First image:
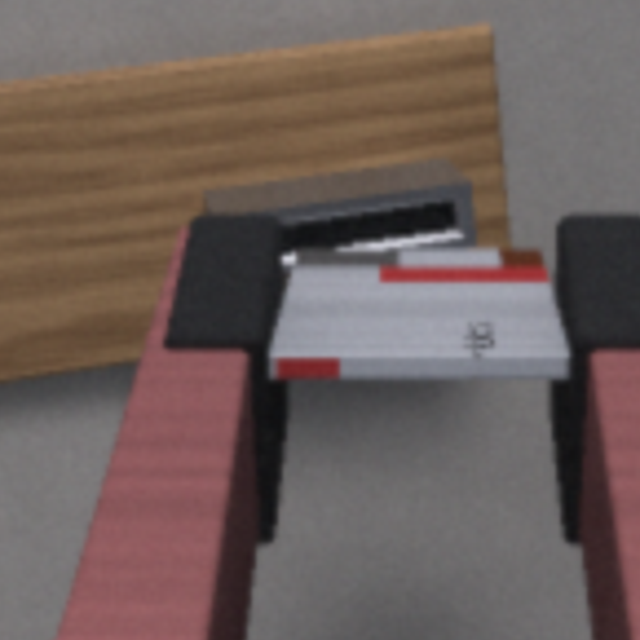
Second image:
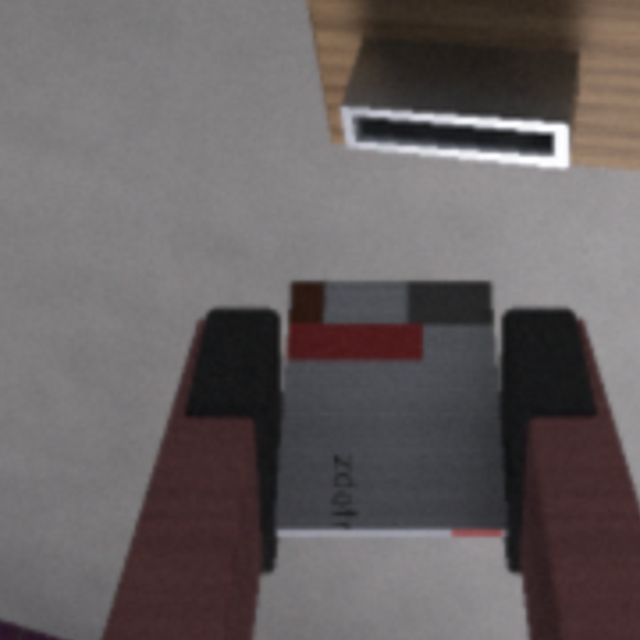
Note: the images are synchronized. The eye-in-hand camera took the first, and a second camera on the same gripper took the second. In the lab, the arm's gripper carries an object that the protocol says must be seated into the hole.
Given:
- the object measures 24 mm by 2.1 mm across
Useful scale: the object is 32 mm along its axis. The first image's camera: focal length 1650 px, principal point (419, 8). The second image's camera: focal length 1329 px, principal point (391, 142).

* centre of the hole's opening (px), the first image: (347, 232)
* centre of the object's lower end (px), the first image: (419, 259)
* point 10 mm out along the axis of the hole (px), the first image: (362, 255)
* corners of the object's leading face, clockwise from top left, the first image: (298, 249), (540, 249), (540, 269), (298, 269)
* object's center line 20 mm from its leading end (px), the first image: (419, 321)
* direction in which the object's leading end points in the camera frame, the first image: [0.00, -0.12, 0.99]
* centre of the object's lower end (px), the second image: (391, 285)
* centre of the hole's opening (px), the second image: (453, 136)
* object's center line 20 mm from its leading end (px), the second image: (391, 431)
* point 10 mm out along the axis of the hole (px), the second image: (440, 194)
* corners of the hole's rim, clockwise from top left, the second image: (356, 118), (552, 135), (552, 155), (359, 138)
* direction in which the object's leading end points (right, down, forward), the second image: [0.00, -0.73, 0.69]
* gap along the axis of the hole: 23.1 mm
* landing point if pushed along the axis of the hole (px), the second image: (426, 147)
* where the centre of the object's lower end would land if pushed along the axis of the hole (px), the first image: (377, 206)

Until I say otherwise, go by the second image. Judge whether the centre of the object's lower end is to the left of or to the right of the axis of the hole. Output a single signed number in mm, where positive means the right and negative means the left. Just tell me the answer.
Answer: -3.1

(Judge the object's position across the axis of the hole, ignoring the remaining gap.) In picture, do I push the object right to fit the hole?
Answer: Yes

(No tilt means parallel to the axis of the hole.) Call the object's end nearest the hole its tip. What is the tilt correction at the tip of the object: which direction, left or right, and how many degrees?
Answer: Right, 12°

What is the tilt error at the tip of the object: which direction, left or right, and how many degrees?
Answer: Left, 12°

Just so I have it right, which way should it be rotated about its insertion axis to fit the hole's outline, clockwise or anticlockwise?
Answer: Anticlockwise

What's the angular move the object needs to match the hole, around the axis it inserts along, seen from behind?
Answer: 5 degrees counterclockwise

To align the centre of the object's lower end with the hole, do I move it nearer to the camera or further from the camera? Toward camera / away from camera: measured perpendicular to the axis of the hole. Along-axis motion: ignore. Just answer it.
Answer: nearer

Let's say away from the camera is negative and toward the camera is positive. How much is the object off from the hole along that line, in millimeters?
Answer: -3.3 mm

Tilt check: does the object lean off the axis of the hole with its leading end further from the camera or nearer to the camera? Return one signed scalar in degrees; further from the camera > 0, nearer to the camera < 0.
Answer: 2

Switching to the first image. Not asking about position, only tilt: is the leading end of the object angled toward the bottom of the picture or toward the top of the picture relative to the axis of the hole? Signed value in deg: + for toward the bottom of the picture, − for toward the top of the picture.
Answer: 0
